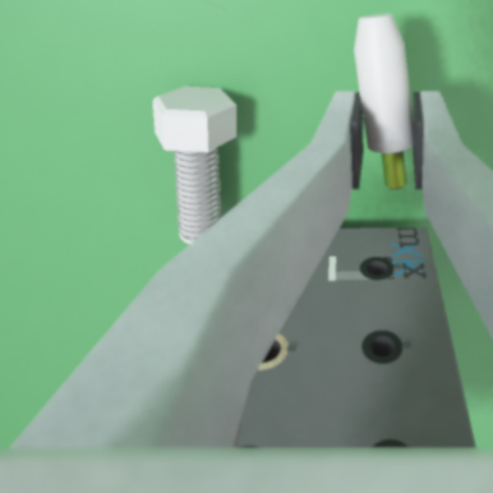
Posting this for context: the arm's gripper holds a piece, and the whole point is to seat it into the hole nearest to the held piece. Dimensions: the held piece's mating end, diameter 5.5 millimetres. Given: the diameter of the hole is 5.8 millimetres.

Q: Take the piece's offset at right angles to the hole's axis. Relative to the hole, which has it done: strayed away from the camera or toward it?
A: toward

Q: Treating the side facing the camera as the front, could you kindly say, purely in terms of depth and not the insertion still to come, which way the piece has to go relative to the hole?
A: Toward the back

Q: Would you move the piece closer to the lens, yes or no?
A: No

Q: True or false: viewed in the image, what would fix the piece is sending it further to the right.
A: False

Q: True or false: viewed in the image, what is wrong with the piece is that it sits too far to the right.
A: True

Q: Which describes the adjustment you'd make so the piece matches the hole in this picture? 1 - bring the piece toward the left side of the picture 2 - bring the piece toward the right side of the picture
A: 1

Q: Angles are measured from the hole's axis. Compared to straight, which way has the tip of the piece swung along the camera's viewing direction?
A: Toward the camera

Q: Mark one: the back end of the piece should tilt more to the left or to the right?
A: right

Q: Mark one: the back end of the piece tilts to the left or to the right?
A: left

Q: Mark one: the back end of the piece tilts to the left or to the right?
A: left
